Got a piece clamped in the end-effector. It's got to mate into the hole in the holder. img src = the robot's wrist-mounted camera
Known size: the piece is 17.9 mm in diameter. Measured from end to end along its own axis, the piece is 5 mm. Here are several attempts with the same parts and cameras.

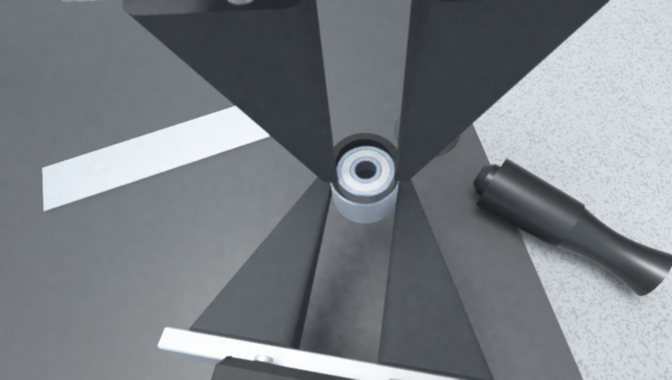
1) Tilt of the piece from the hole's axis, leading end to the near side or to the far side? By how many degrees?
Near side, 1°
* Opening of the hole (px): (364, 162)
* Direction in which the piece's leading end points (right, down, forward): [0.08, 0.49, 0.87]

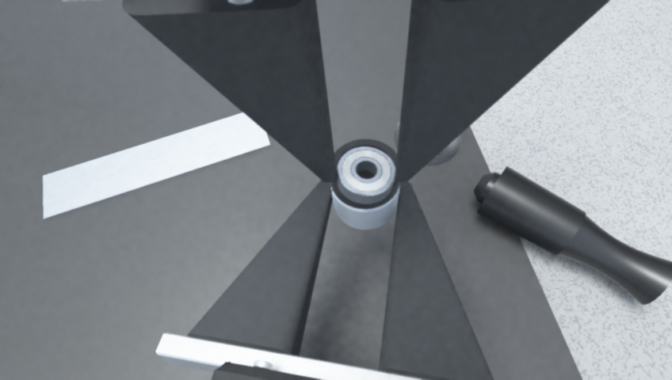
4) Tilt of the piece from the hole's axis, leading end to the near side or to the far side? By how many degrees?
0°
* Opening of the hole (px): (364, 167)
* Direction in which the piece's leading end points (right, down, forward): [-0.04, 0.51, 0.86]

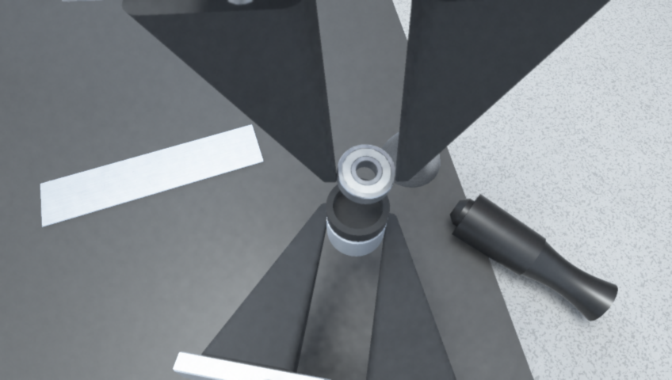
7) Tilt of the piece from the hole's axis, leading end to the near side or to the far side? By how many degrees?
Far side, 8°
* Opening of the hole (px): (358, 205)
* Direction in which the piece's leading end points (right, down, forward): [-0.05, 0.34, 0.94]

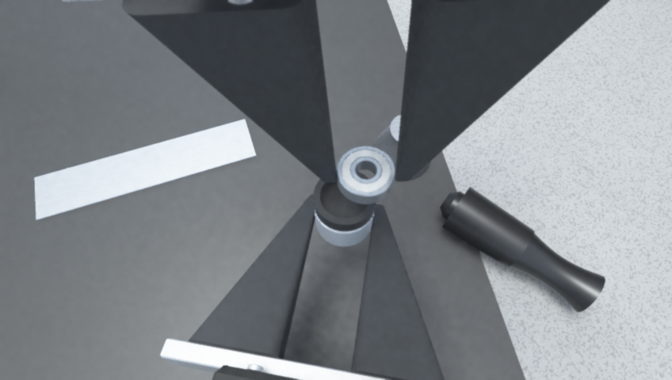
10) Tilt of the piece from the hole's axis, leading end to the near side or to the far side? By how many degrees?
0°
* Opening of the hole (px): (344, 195)
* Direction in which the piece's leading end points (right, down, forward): [0.00, 0.48, 0.88]

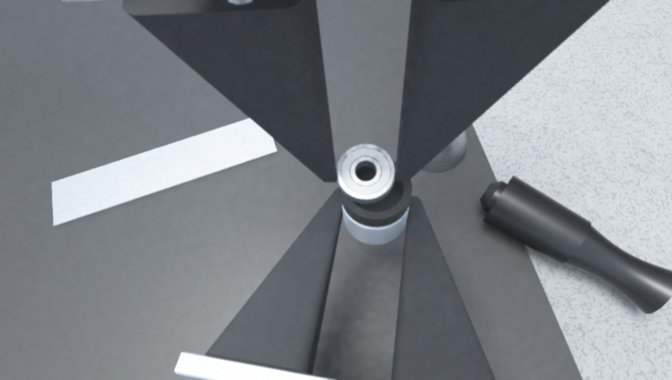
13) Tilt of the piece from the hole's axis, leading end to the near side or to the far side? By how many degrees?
Far side, 13°
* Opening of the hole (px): (375, 186)
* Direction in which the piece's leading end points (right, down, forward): [0.08, 0.27, 0.96]

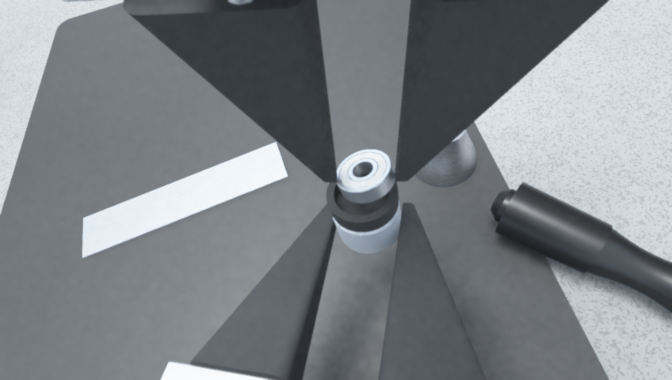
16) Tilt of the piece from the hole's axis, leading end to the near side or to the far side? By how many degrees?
Near side, 9°
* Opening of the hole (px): (361, 191)
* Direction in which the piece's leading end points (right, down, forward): [0.33, 0.64, 0.69]
